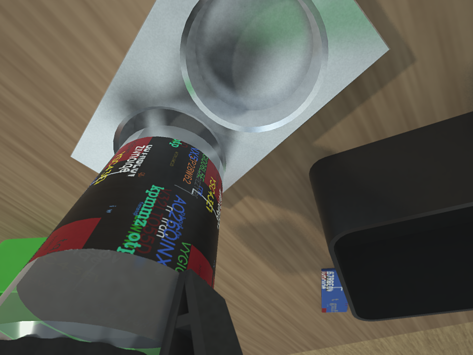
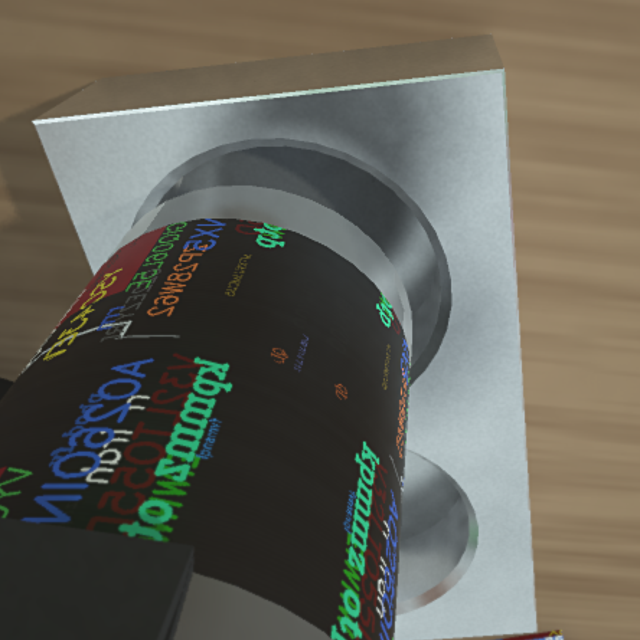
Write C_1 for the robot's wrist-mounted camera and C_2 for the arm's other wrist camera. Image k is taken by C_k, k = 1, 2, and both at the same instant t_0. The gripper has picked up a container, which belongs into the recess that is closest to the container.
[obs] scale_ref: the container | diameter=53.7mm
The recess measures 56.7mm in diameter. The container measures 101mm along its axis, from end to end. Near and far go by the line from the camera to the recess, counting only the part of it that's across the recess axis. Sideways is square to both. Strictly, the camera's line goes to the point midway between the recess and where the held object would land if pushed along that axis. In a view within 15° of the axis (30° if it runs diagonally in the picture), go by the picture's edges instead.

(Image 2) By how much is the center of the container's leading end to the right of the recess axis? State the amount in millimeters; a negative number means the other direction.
-3.2

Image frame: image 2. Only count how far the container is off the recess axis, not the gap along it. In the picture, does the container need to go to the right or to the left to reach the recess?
It needs to go to the right.

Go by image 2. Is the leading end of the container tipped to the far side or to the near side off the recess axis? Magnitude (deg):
near side, 4°

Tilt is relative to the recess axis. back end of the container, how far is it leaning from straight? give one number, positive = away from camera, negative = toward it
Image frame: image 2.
+4°

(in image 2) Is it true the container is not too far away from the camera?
No

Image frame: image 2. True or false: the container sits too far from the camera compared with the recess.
True

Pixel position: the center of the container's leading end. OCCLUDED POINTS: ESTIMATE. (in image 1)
(172, 171)

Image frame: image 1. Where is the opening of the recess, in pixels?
(170, 160)

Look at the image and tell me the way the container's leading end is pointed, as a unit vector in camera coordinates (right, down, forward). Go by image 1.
[0.01, -0.57, 0.82]

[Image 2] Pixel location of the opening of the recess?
(290, 296)

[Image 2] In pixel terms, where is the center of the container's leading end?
(263, 318)

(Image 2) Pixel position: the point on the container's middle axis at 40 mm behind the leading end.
(204, 486)

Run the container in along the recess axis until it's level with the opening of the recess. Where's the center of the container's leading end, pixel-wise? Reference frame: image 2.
(271, 299)

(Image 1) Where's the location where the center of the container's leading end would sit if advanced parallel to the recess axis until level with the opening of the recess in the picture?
(176, 164)

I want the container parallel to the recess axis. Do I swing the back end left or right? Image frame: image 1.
left

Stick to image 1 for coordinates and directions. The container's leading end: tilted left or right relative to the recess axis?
left
